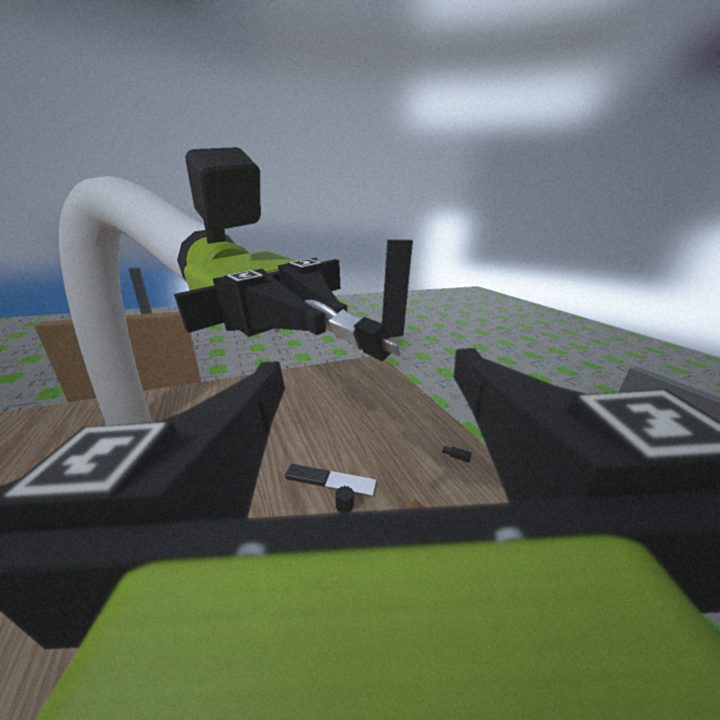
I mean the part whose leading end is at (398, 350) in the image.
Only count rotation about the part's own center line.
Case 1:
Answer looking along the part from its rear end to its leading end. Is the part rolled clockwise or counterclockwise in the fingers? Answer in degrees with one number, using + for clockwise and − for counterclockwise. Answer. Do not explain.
19
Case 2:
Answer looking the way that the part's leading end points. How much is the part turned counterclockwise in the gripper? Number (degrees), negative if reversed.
-19
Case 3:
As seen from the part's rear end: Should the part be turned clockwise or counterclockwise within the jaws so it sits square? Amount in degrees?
19° counterclockwise
